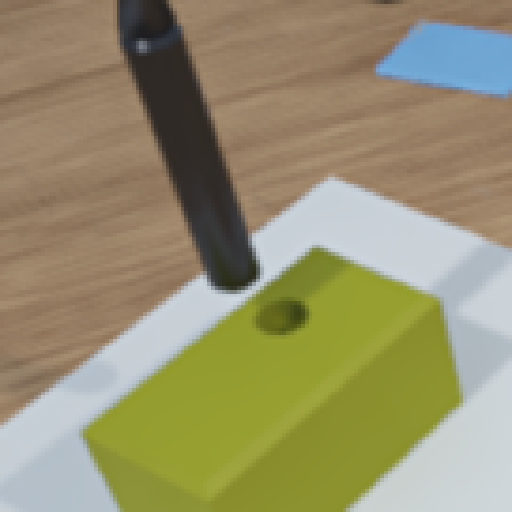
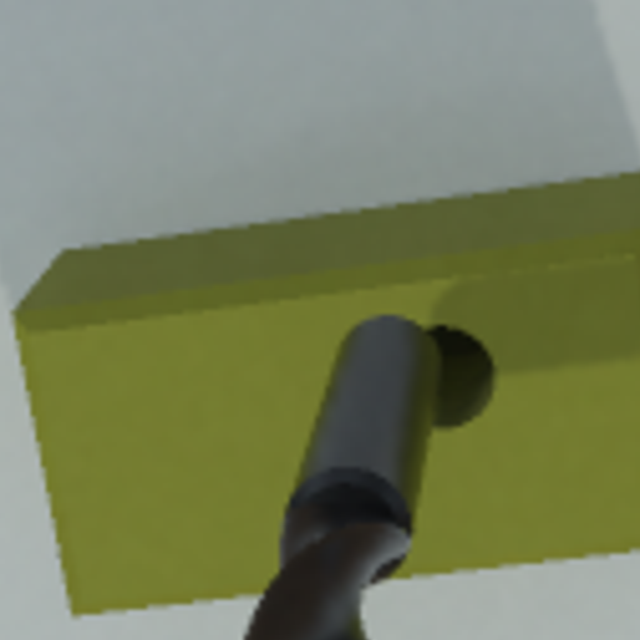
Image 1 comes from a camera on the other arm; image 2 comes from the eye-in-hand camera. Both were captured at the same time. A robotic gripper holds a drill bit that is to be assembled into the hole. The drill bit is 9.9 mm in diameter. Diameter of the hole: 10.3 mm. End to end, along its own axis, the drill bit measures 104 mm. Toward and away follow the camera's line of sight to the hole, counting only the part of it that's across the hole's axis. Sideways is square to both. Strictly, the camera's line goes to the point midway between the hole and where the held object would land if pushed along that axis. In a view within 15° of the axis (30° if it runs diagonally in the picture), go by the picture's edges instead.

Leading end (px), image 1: (236, 279)
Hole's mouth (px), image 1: (282, 317)
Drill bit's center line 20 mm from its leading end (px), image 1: (202, 181)
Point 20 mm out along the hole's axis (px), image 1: (251, 225)
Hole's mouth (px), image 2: (441, 377)
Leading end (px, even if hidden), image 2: (389, 364)
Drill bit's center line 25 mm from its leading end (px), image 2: (368, 446)
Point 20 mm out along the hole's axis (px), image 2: (429, 441)
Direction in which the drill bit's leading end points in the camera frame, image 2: [0.10, -0.30, 0.95]
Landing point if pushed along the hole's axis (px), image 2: (396, 337)
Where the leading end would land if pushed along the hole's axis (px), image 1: (250, 320)
